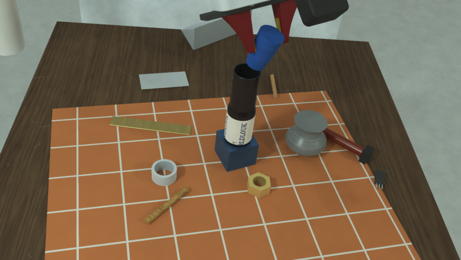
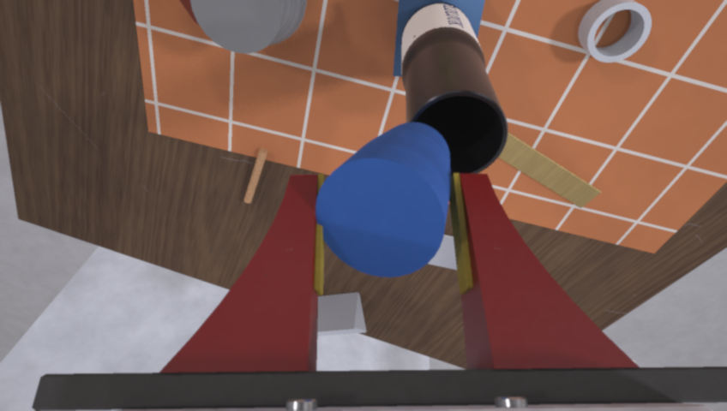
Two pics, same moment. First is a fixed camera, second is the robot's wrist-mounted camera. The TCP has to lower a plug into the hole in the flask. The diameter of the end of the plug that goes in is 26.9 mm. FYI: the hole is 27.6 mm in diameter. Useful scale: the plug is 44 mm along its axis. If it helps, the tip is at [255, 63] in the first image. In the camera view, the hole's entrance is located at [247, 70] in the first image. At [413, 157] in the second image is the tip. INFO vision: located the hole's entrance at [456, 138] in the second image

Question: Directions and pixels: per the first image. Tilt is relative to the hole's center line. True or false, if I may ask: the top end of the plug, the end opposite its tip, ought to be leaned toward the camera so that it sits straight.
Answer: False

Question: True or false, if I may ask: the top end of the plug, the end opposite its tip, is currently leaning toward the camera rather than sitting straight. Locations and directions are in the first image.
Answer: True

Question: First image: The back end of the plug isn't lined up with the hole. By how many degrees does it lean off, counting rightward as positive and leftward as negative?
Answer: +16.8°

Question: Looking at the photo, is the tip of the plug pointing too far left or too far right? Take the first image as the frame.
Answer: It's pointing too far left.

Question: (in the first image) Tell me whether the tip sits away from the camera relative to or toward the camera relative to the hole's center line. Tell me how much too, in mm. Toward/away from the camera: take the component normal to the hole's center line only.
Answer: away, 11.2 mm

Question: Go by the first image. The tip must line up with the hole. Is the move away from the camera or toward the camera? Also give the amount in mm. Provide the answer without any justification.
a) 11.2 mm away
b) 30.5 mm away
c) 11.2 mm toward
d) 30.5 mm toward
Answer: c

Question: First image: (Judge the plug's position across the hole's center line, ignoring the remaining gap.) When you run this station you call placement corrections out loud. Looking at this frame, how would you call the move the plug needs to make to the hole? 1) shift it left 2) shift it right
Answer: 1

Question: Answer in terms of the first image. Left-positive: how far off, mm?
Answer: -7.8 mm

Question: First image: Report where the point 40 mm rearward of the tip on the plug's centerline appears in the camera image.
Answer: [270, 36]

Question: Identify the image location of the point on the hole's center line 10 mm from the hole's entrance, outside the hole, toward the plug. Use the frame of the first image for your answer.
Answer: [248, 63]

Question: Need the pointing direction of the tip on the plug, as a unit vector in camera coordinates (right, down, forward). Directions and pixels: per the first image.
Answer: [-0.37, 0.61, 0.70]

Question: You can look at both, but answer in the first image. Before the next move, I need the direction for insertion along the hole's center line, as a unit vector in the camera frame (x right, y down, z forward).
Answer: [-0.10, 0.73, 0.68]

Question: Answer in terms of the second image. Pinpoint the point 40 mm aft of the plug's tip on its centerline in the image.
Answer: [381, 213]

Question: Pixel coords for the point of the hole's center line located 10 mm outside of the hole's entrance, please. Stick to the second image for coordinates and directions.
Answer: [459, 155]

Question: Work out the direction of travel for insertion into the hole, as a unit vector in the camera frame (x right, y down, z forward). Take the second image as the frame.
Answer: [0.09, -0.62, 0.78]

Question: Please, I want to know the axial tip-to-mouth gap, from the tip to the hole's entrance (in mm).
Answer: 3.5 mm

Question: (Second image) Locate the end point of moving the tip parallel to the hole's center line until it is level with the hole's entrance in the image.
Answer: [413, 152]

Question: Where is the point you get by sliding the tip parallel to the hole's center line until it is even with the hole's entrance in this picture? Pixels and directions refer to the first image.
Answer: [254, 66]

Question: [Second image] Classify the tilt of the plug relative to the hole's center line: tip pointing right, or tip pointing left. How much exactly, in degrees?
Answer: right, 9.1 degrees

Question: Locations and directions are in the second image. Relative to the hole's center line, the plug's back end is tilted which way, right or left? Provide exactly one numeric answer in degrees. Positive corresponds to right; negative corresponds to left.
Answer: -9.1

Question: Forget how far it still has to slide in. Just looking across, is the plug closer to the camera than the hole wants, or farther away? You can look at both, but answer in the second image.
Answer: farther away

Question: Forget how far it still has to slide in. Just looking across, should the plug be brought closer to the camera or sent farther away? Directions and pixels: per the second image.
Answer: closer
